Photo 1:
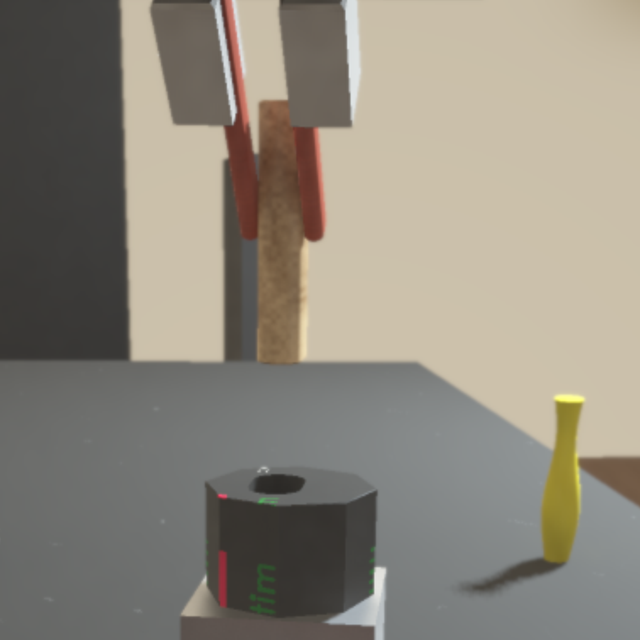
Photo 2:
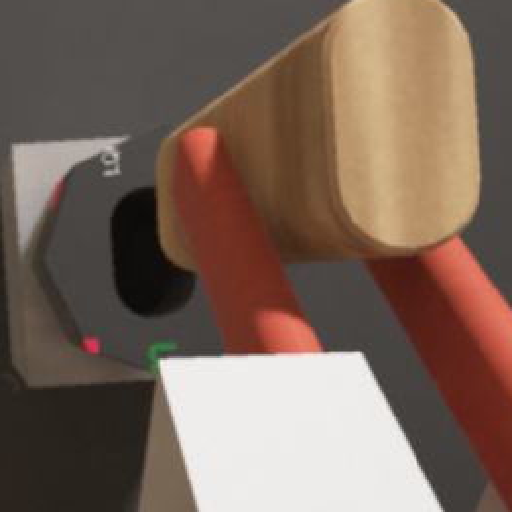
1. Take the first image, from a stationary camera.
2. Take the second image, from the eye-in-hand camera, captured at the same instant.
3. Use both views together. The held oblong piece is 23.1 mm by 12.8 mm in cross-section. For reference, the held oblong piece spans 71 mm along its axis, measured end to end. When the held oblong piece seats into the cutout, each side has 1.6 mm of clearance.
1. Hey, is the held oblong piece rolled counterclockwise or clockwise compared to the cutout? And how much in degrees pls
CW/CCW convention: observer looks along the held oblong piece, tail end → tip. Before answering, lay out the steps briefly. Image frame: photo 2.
Across its tip, its midline runs from [193, 131] to [200, 266]
Matched to the cutout, that would run from [191, 131] to [202, 266]
So it's rolled about 2° clockwise
=> Clockwise, 2 deg
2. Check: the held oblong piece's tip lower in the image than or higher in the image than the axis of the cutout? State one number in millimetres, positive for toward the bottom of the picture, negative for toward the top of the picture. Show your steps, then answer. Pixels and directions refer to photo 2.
Tip at [196, 199], cutout at [152, 252]
Gap along the axis ≈ 36.1 mm
Pushed straight in, it lands at [151, 216]
Its miss has a component of 35.9 px toward the top of the picture
Scale that way ≈ 5.07 px/mm
Offset = 35.9 / 5.07 = 7.1 mm
=> -7.1
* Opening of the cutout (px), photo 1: [277, 484]
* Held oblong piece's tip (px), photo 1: [282, 359]
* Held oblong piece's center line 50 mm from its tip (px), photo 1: [284, 182]
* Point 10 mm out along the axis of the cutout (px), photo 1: [277, 451]
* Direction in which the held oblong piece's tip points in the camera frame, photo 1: [-0.02, 0.95, 0.30]
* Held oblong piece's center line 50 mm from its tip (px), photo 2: [311, 154]
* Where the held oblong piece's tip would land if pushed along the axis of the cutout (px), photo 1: [281, 478]
